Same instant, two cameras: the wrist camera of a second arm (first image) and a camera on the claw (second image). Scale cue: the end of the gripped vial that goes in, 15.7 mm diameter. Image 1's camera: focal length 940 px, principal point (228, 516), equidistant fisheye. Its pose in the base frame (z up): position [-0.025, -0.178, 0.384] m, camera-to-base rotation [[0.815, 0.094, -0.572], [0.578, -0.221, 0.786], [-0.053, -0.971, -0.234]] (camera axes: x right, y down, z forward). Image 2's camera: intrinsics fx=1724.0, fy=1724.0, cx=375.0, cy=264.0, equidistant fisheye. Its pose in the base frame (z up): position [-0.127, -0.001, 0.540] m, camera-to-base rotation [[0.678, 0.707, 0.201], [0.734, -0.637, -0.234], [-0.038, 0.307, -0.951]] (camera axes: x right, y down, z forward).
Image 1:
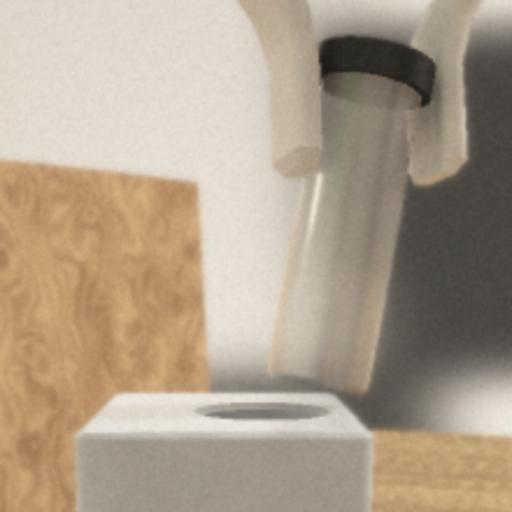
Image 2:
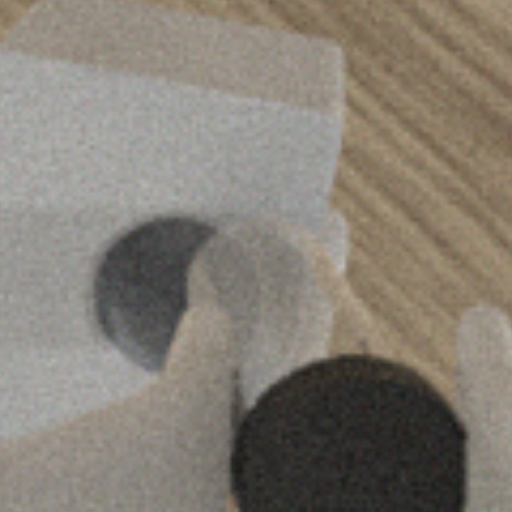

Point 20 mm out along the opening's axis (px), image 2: (157, 373)
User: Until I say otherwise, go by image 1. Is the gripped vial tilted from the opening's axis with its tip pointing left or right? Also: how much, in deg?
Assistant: 10.3° left
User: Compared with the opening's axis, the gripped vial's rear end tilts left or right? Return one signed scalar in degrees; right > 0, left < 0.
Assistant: 10.3
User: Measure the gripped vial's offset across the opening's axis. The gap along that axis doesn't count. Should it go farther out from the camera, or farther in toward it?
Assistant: Farther in toward the camera, 5.5 mm.
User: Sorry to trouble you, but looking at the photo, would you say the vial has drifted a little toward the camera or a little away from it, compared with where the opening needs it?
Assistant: away
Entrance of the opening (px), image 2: (176, 302)
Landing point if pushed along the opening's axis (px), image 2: (261, 274)
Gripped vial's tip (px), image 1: (316, 385)
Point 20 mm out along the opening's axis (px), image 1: (262, 275)
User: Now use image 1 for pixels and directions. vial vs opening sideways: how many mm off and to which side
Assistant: 8.1 mm, right
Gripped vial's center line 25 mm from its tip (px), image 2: (299, 367)
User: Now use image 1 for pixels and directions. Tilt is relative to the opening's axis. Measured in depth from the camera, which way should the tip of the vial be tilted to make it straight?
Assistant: Away from the camera
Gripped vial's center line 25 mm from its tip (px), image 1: (346, 227)
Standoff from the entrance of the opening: 3.3 mm
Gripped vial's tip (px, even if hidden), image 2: (260, 285)
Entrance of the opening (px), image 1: (262, 410)
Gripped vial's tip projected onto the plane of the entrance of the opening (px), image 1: (315, 406)
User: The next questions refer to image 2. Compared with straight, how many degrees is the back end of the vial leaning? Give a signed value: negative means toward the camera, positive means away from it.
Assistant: -4.3°
